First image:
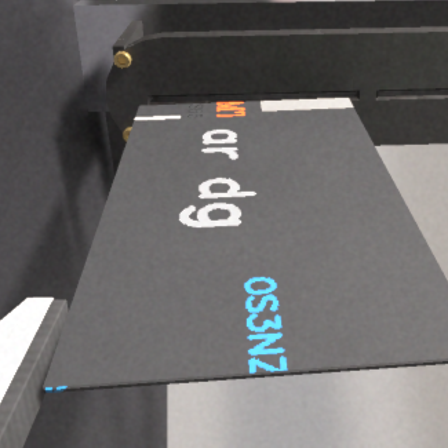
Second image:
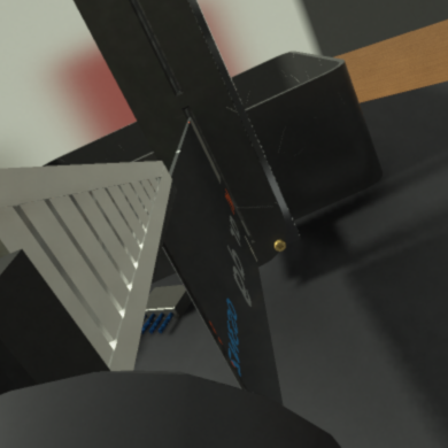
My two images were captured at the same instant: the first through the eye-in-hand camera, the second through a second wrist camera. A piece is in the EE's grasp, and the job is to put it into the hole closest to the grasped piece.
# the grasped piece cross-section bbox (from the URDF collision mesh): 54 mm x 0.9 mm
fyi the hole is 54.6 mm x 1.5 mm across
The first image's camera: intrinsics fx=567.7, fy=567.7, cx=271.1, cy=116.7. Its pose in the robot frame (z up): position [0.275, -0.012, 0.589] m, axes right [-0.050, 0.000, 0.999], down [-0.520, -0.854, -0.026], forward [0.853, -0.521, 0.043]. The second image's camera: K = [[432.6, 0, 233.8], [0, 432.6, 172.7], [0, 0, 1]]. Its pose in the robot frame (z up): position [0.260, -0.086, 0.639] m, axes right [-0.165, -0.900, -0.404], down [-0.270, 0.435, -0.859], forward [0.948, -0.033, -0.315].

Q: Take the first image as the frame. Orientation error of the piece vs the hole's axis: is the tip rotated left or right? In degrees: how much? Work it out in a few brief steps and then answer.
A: Tip at (245, 103)
50 mm back along its center line: (255, 210)
If it were straight, that would be at (247, 205)
The difference has a component of 8.3 px right
At about 5.62 px/mm, that's 8.3 / 5.62 = 1.5 mm
Its rear end leans asin(1.5 / 50) = 2° that way, so its tip points left
Final answer: 2 deg left

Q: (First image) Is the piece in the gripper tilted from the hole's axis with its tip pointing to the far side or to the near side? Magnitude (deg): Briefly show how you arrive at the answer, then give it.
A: Tip at (245, 103)
50 mm back along its center line: (255, 210)
If it were straight, that would be at (247, 205)
The difference has a component of 5.6 px to the far side
At about 4.83 px/mm, that's 5.6 / 4.83 = 1.2 mm
Its rear end leans asin(1.2 / 50) = 1° that way, so its tip points to the near side
Final answer: 1 deg to the near side

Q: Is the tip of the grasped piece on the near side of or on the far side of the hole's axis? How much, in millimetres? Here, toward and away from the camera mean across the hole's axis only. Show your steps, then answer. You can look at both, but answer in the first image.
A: The first image: tip at (245, 103), hole at (254, 97)
The second image: tip at (223, 187), hole at (220, 179)
Let g be the gap along the axis, d the offset away from the first image's camera, and s the offset to the right in the first image
s ≈ -2.4 mm
In the first image it looks 1.2 mm out along the axis: 0.36 g + 0.93 d + 0.02 s = 1.2
In the second image it looks 3.0 mm out along the axis: 0.35 g - 0.41 d - 0.85 s = 3.0
Solving: g = 3.0 mm, d = 0.2 mm
Final answer: 0.2 mm to the far side
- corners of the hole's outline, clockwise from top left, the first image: (153, 97), (353, 92), (353, 98), (153, 103)
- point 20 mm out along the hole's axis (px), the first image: (256, 128)
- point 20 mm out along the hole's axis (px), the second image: (220, 201)
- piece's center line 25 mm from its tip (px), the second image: (224, 215)
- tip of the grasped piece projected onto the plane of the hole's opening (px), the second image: (223, 184)
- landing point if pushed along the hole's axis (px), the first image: (245, 99)

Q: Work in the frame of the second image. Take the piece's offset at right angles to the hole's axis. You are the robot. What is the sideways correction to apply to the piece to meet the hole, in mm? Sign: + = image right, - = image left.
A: -1.2 mm
